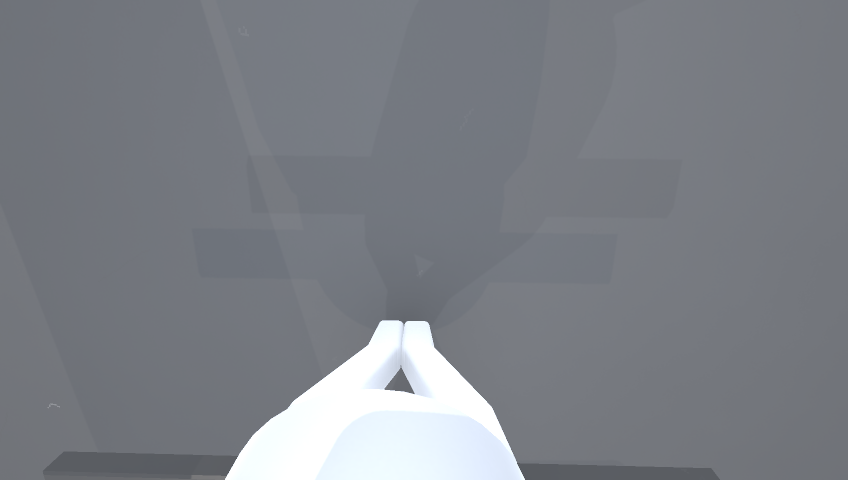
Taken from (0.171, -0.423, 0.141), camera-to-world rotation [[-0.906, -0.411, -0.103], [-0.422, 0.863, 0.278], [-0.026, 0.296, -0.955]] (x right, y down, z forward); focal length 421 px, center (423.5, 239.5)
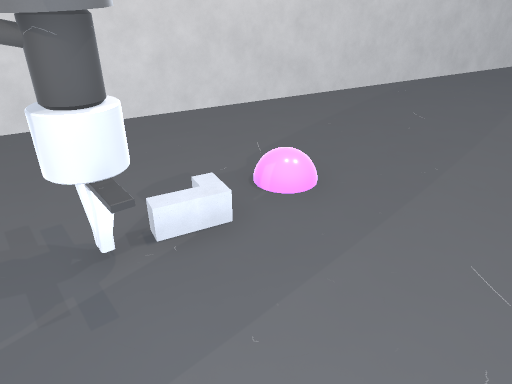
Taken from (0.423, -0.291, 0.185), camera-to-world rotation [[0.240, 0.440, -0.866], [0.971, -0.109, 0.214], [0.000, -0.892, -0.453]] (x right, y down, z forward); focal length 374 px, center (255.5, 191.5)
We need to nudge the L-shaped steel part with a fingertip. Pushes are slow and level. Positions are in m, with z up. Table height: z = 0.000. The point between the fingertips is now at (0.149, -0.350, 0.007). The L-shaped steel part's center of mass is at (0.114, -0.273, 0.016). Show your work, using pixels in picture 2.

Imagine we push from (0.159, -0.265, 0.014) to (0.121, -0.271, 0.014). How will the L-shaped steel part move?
Center of mass: (195, 205)
Path: (210, 232) to (197, 211)
The line of the push goes through the center of mass.
That leaves almost no lever to turn it.
Answer: It slides along with almost no turn.
